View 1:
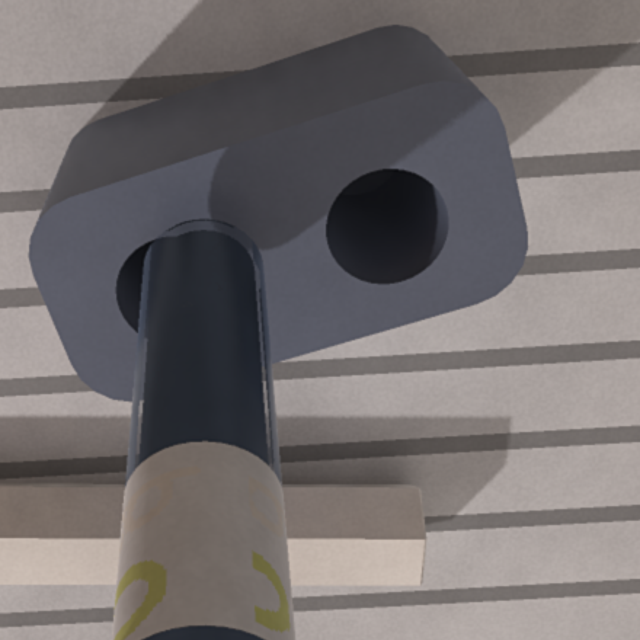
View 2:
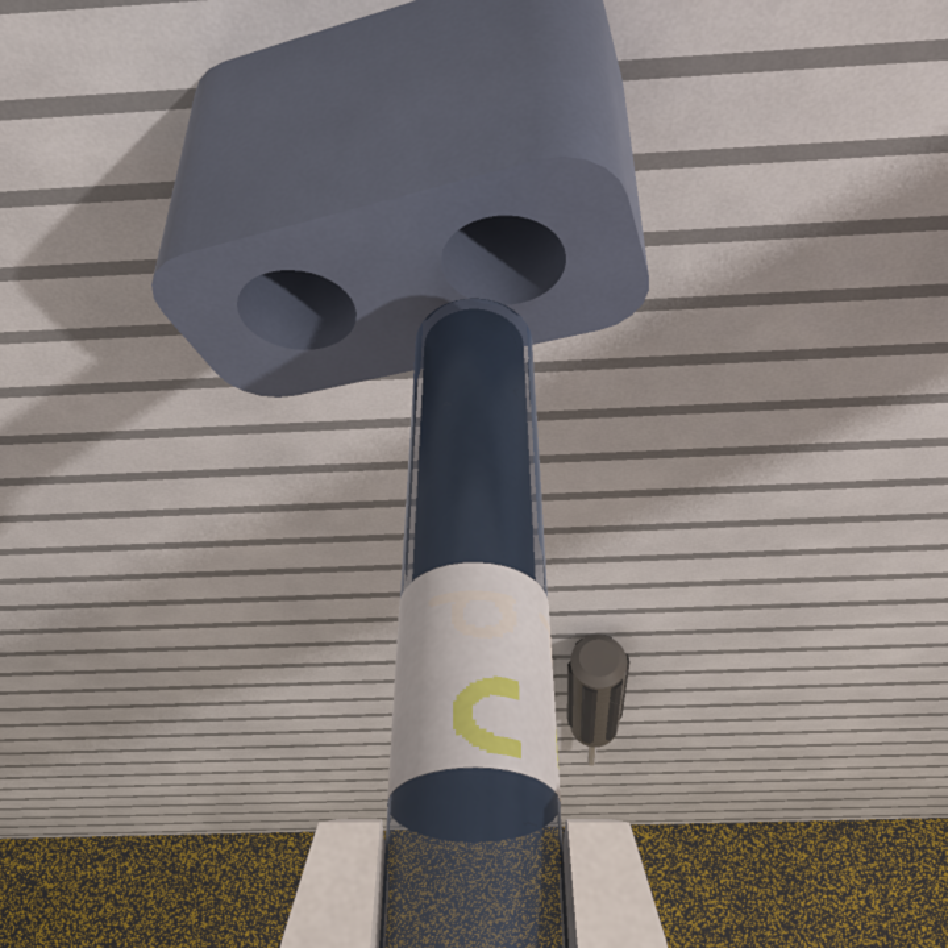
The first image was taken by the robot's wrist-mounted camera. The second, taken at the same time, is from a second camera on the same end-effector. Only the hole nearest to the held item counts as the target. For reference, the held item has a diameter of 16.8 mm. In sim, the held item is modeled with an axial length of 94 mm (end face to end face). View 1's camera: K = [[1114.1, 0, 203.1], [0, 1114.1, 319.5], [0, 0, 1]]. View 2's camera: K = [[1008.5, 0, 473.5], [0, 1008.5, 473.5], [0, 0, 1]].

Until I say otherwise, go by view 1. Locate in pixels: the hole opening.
(175, 292)
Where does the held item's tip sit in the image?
(203, 267)
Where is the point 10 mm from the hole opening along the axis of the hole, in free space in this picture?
(173, 320)
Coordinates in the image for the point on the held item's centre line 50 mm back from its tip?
(203, 524)
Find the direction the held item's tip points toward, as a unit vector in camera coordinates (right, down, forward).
[0.00, -0.57, 0.82]
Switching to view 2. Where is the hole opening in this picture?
(503, 262)
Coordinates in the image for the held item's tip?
(474, 340)
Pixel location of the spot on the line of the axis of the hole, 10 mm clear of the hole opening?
(504, 315)
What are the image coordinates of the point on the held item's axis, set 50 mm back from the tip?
(474, 632)
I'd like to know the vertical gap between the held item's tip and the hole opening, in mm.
8 mm
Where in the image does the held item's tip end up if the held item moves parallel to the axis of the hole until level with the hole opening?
(473, 297)
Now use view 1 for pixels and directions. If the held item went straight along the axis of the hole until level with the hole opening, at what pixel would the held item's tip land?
(203, 246)
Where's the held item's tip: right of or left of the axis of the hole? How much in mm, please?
Right, 4 mm
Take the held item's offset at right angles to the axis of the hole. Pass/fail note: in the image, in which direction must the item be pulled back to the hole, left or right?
Left
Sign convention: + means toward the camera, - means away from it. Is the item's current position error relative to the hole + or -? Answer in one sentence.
The error is +.
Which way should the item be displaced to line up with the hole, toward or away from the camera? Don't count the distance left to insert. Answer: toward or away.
away
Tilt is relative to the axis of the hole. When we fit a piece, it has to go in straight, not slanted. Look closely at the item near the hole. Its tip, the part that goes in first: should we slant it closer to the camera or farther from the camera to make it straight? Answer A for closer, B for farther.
B
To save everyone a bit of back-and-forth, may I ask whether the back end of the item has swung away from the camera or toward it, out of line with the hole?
Away
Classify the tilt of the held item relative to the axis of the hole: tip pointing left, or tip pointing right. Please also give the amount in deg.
Left, 1°
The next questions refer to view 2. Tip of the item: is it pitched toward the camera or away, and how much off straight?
Away, 10°
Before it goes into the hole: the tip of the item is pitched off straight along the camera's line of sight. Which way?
Away from the lens
